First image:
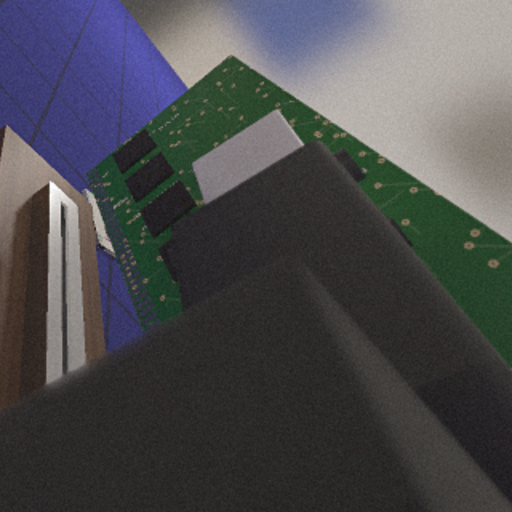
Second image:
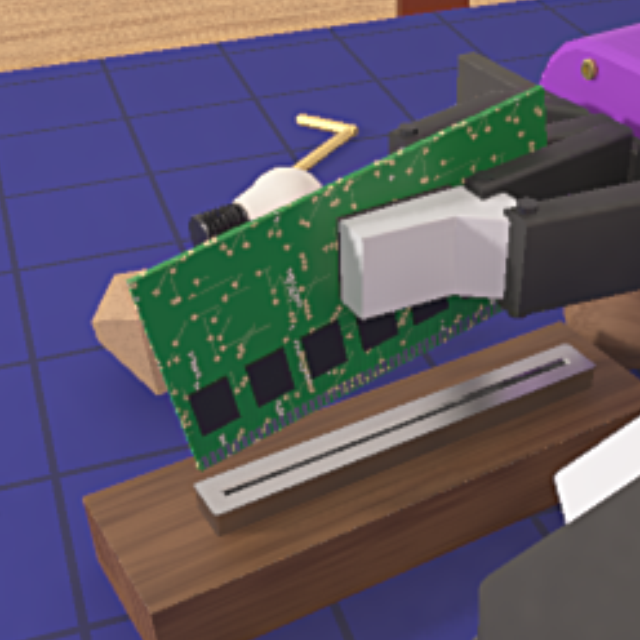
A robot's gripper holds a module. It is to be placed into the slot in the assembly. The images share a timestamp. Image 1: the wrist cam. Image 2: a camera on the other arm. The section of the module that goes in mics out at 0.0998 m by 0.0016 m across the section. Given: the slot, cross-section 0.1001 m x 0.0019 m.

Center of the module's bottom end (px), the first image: [132, 298]
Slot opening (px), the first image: [67, 360]
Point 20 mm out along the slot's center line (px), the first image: [145, 316]
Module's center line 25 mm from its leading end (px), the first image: [229, 223]
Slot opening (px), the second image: [406, 421]
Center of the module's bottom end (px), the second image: [384, 372]
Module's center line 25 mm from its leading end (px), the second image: [367, 287]
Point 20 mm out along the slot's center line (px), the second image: [407, 355]
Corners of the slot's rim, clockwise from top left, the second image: [232, 486], [556, 361], [560, 364], [235, 490]
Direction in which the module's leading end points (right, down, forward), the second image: [0.17, 0.69, 0.70]
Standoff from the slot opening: 17.5 mm
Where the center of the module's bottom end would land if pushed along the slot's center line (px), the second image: [385, 429]
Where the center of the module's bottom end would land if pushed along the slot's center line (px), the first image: [67, 335]
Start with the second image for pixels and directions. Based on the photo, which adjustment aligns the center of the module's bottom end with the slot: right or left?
Right
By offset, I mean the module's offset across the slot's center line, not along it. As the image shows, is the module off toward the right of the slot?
No
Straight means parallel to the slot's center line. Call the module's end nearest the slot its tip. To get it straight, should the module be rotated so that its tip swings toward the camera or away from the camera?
Toward the camera
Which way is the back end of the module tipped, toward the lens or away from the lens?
Toward the lens
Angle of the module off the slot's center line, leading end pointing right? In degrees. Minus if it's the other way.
8
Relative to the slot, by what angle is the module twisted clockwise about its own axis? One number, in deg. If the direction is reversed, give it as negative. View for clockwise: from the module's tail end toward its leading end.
-1
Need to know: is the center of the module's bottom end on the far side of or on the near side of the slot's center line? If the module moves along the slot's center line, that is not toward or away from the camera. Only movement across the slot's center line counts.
Near side
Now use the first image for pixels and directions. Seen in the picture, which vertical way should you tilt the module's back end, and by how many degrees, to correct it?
Down, 7°
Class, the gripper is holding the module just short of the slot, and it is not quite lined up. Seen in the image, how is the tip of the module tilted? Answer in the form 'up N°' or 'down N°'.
down 7°
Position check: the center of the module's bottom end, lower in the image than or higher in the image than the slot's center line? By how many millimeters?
4.3 mm higher
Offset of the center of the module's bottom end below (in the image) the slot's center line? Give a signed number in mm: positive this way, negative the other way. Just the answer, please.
-4.3
